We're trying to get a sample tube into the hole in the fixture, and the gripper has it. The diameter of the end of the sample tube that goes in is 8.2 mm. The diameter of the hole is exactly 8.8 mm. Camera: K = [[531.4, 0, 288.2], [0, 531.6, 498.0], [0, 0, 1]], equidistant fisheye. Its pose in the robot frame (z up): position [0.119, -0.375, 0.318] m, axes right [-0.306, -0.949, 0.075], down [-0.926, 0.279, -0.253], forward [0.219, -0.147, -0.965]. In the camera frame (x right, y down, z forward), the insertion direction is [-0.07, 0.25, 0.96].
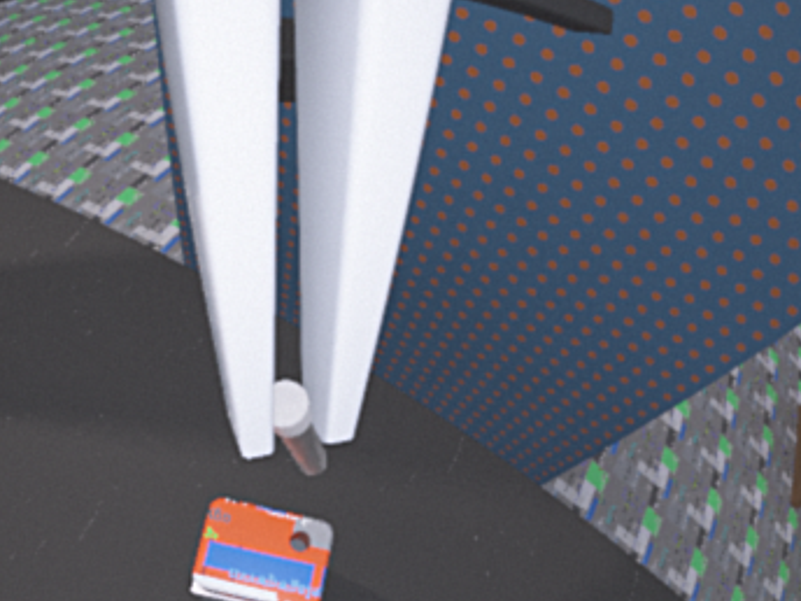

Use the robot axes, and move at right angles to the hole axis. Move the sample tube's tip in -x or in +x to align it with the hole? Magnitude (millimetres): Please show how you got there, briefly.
Move right ≈ 3.6 mm, along [-0.31, -0.95, 0.00]
Move down in the image ≈ 9.2 mm, along [-0.95, 0.31, 0.00]
x: 3.6 × -0.31 + 9.2 × -0.95 = -9.9 mm
Final answer: -x, 9.9 mm

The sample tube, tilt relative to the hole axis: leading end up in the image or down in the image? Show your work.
Leading end at (313, 461)
30 mm back along its center line: (295, 427)
If it were straight, that would be at (328, 420)
The difference has a component of 7.0 px down in the image
At about 4.05 px/mm, that's 7.0 / 4.05 = 1.7 mm
Its upper end leans asin(1.7 / 30) = 3° that way, so its leading end points up in the image
Final answer: up

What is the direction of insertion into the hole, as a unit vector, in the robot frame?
[0.00, 0.00, -1.00]

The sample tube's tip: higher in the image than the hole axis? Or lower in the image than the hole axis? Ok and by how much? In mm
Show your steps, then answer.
Leading end at (313, 461), hole at (300, 541)
Gap along the axis ≈ 75.0 mm
Pushed straight in, it lands at (291, 519)
Its miss has a component of 21.6 px up in the image
Scale that way ≈ 2.37 px/mm
Offset = 21.6 / 2.37 = 9.1 mm
Final answer: higher, 9.1 mm

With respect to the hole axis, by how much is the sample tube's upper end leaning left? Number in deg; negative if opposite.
+14

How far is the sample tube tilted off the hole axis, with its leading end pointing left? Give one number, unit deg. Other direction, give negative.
-14

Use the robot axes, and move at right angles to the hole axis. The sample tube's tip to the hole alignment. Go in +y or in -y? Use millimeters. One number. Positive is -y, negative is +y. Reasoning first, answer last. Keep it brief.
Move right ≈ 3.6 mm, along [-0.31, -0.95, 0.00]
Move down in the image ≈ 9.2 mm, along [-0.95, 0.31, 0.00]
y: 3.6 × -0.95 + 9.2 × 0.31 = -0.6 mm
Final answer: +0.6

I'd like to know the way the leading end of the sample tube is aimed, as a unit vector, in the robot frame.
[-0.02, -0.25, -0.97]

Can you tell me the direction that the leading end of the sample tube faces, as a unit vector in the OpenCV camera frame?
[0.17, 0.19, 0.97]
